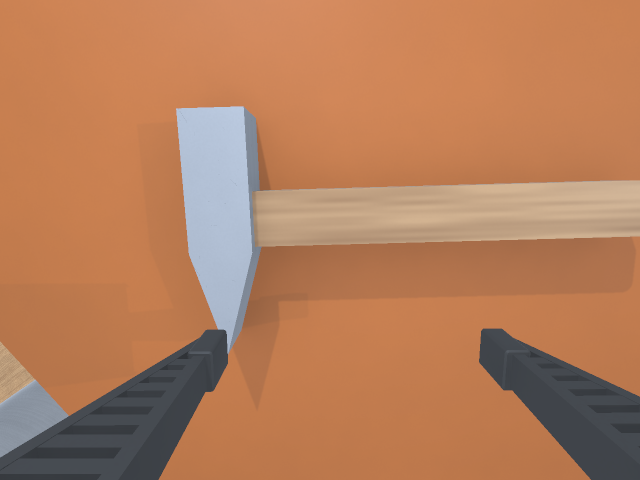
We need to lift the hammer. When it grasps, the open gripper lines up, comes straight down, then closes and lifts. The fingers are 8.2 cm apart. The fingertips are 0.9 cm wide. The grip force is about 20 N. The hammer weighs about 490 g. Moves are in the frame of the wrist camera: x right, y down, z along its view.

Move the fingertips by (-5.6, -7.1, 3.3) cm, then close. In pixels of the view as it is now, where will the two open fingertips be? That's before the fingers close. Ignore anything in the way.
(114, 154) and (311, 152)

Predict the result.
It's held firmly, and lifts cleanly.

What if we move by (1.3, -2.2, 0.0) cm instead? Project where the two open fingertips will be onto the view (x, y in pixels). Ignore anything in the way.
(266, 280) and (518, 279)

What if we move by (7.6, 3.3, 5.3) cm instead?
(416, 383) and (590, 382)

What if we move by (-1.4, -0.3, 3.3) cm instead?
(214, 317) and (410, 316)

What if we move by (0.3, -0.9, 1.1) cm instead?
(244, 312) and (474, 311)

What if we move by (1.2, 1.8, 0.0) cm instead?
(265, 401) and (517, 401)

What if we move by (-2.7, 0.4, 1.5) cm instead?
(163, 347) and (386, 346)
